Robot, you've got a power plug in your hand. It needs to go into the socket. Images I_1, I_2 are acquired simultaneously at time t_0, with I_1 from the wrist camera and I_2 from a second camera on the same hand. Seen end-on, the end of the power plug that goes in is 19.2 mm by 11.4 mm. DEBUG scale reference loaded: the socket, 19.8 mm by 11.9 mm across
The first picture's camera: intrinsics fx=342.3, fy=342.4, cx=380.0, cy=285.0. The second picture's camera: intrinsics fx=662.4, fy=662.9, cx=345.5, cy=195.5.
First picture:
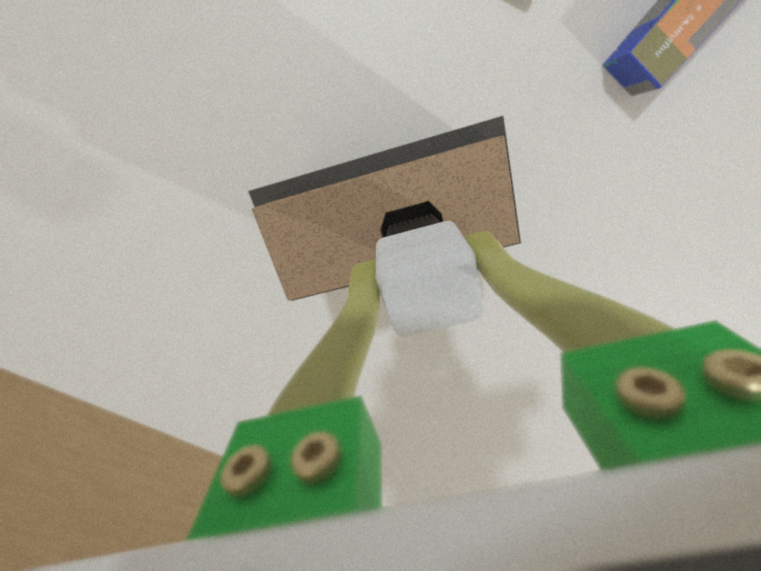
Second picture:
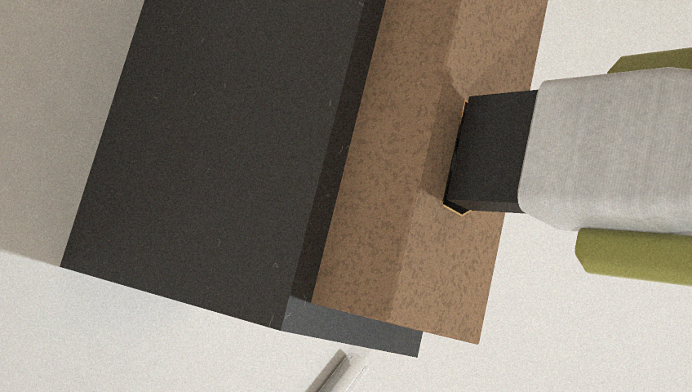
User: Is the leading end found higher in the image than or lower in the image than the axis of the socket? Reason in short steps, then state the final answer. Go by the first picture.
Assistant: Leading end at x=414, y=236, socket at x=411, y=225
Gap along the axis ≈ 3.0 mm
Pushed straight in, it lands at x=413, y=234
Its miss has a component of 9.3 px down in the image
Scale that way ≈ 3.09 px/mm
Offset = 9.3 / 3.09 = 3.0 mm
So: lower
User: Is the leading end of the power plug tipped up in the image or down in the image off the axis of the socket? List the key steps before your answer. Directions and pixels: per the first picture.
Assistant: Leading end at x=414, y=236
30 mm back along its center line: x=426, y=279
If it were straight, that would be at x=422, y=263
The difference has a component of 16.1 px down in the image
At about 4.05 px/mm, that's 16.1 / 4.05 = 4.0 mm
Its tail end leans asin(4.0 / 30) = 8° that way, so its leading end points up in the image
So: up
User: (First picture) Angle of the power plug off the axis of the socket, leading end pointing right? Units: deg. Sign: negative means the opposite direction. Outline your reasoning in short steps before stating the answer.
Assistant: Leading end at x=414, y=236
30 mm back along its center line: x=426, y=279
If it were straight, that would be at x=422, y=263
The difference has a component of 4.8 px right
At about 4.26 px/mm, that's 4.8 / 4.26 = 1.1 mm
Its tail end leans asin(1.1 / 30) = 2° that way, so its leading end points left
So: -2
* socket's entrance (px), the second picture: x=469, y=162
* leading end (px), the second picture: x=475, y=157
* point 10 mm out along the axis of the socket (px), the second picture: x=518, y=164
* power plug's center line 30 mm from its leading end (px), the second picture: x=640, y=155
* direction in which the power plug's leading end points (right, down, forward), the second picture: [-0.67, -0.03, 0.74]
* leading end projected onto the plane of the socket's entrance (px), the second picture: x=461, y=157
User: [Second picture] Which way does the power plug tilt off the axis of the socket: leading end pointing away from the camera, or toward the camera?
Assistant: away
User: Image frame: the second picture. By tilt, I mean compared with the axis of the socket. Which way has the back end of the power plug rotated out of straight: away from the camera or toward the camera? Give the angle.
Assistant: Toward the camera, 8°
